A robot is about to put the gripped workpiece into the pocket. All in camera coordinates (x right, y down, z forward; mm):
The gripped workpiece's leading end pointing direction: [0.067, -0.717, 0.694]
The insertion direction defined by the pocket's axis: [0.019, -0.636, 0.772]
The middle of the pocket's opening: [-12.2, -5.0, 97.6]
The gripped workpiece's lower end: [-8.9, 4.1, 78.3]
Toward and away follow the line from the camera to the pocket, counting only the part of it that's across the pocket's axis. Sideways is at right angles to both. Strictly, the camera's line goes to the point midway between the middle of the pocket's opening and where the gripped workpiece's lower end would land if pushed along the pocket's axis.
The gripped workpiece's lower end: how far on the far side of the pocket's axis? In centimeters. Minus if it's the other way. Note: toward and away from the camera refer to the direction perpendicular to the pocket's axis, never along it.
-0.59

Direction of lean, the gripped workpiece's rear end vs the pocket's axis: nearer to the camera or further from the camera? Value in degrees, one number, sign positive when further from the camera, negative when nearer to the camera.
+7

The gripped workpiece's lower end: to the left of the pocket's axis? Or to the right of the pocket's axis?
Right

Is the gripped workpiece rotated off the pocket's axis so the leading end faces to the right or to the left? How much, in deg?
1° right
